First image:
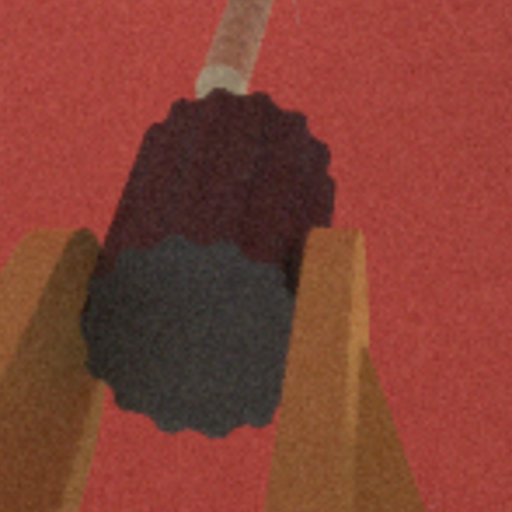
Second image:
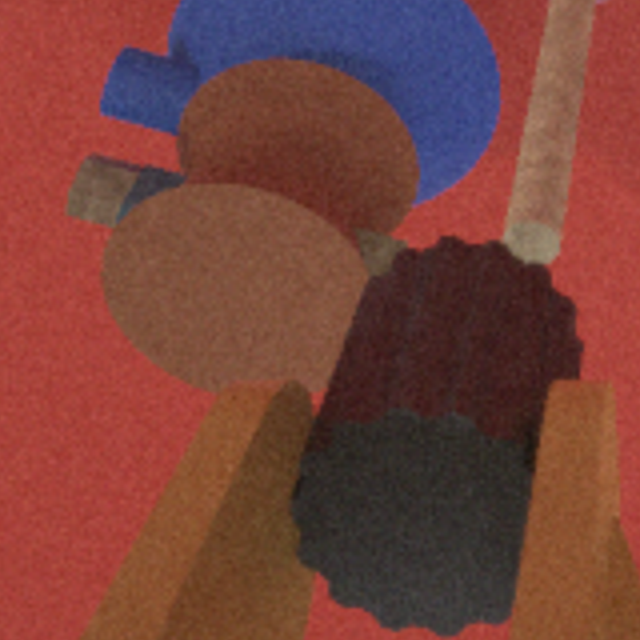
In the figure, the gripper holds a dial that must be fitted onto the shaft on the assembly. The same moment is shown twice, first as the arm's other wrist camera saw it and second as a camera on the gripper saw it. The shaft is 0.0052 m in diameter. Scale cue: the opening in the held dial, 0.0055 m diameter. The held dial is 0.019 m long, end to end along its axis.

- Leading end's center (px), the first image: [235, 176]
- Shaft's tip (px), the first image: [220, 89]
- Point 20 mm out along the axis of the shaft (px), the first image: [183, 197]
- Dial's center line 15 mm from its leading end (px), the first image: [205, 303]
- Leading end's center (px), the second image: [468, 336]
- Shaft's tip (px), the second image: [531, 244]
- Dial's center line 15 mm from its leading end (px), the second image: [433, 483]
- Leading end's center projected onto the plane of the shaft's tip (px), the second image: [492, 223]
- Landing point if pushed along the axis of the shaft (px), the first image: [253, 110]
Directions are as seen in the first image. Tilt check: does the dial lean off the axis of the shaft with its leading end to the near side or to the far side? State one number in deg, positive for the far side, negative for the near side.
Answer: -8
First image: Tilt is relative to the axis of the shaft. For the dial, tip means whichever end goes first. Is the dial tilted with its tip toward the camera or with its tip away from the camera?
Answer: It's tilted 8° with its tip toward the camera.
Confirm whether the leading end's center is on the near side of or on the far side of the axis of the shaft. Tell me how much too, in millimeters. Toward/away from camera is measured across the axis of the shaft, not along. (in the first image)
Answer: Far side, 1.0 mm
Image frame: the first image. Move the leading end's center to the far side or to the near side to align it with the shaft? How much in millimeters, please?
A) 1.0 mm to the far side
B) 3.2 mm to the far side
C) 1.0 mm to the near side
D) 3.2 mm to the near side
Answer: C
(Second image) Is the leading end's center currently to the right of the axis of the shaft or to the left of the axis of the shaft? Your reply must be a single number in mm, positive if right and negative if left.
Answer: -3.7
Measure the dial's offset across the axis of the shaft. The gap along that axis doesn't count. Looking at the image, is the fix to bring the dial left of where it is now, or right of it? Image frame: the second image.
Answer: The fix is to bring it right.
